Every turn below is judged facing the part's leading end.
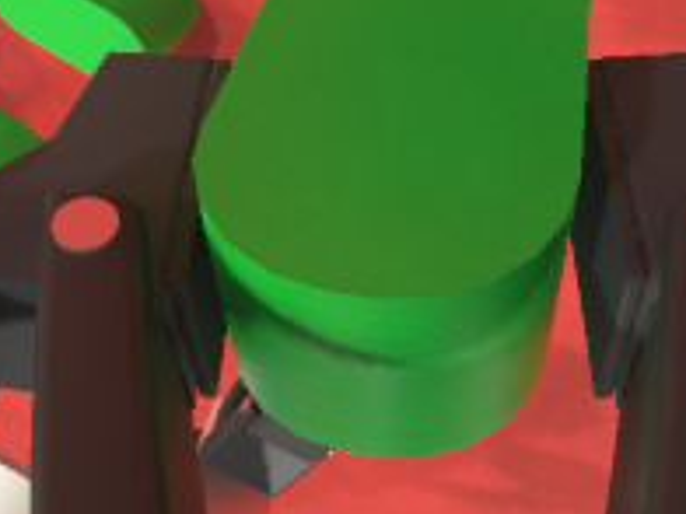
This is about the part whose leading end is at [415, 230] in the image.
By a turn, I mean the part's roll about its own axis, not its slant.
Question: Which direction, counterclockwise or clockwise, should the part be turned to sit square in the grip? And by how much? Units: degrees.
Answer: clockwise, 11°
